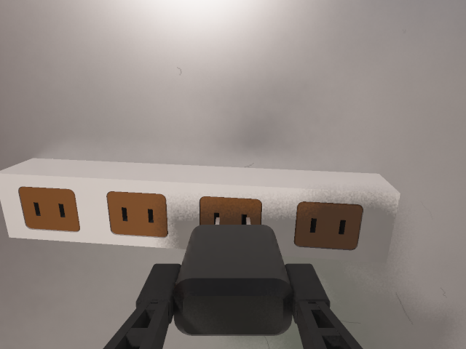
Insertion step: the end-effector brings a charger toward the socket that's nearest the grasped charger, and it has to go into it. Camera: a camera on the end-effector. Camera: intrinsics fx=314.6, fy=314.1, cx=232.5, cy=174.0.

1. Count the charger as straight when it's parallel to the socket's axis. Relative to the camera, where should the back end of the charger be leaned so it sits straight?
Away from the camera
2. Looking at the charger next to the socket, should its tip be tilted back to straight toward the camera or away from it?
Its tip should be tilted back toward the camera.
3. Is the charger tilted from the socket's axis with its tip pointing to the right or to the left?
Left
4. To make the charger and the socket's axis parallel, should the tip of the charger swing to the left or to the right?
Right
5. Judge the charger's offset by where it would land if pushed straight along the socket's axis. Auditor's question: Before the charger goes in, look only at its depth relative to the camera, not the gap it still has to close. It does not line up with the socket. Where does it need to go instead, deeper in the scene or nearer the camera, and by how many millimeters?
Deeper in the scene, 3.6 mm
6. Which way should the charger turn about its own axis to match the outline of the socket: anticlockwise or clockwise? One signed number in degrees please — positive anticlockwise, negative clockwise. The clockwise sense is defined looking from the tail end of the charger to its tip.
-1
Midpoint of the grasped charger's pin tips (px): (232, 223)
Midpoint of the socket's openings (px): (230, 220)
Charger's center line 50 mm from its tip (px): (233, 293)
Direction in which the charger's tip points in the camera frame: [0.00, -0.23, 0.97]
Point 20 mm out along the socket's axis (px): (225, 243)
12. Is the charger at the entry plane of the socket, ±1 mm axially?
No
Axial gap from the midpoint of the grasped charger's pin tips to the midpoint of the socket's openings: 0.93 cm
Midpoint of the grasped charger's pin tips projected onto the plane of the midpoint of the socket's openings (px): (234, 214)
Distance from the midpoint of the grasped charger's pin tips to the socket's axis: 0.39 cm
